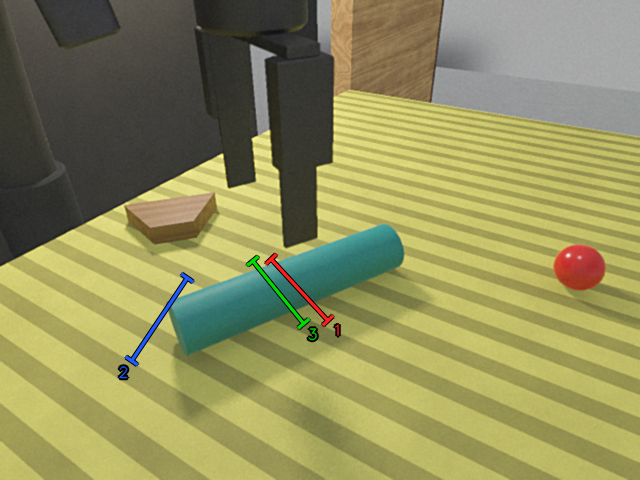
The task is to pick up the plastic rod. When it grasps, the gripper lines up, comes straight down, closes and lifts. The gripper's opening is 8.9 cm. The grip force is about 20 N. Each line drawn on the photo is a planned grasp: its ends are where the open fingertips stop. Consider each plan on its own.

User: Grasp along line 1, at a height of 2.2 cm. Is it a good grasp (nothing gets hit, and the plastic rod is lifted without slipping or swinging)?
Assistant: Yes.

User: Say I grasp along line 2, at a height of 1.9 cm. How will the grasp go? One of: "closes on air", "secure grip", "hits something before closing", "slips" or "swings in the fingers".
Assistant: slips
